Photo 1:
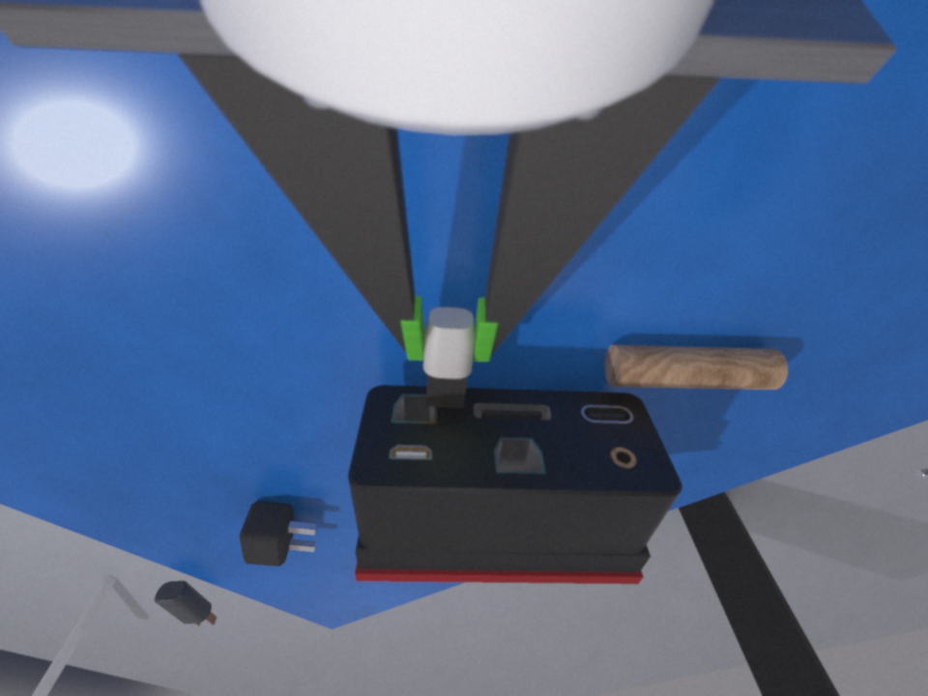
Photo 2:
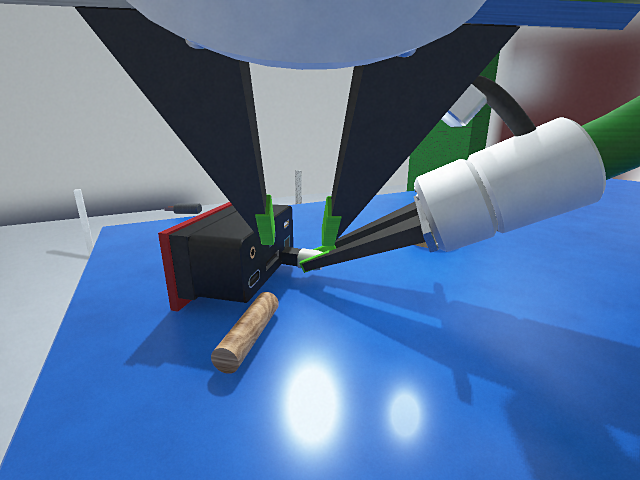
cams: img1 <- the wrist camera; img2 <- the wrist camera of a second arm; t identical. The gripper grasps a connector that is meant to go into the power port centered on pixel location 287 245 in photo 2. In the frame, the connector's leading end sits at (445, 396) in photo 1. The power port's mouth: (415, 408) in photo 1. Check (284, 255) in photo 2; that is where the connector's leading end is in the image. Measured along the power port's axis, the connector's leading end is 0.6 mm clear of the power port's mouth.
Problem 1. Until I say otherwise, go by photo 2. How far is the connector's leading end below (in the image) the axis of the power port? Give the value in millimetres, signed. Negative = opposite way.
+11
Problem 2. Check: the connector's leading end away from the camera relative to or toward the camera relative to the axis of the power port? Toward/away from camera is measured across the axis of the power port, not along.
toward
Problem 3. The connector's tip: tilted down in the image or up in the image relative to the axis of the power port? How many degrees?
up, 3 deg
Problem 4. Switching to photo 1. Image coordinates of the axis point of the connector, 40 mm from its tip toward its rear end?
(451, 318)
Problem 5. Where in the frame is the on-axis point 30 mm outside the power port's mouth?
(414, 353)
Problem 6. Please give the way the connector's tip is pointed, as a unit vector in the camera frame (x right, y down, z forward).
[-0.09, 0.81, 0.58]
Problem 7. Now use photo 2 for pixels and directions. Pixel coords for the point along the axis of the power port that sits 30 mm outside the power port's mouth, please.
(315, 247)
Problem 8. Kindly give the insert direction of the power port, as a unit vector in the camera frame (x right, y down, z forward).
[-0.97, -0.07, 0.25]
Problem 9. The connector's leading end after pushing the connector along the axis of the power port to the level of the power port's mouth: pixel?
(283, 255)
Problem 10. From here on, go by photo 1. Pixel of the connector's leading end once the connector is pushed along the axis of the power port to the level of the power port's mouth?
(445, 397)
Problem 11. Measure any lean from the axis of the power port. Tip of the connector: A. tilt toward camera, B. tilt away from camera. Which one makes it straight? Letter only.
B
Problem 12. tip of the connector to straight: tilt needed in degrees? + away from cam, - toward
+2°
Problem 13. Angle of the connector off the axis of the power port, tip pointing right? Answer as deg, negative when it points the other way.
-2
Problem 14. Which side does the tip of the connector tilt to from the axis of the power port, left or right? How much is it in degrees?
left, 2 deg
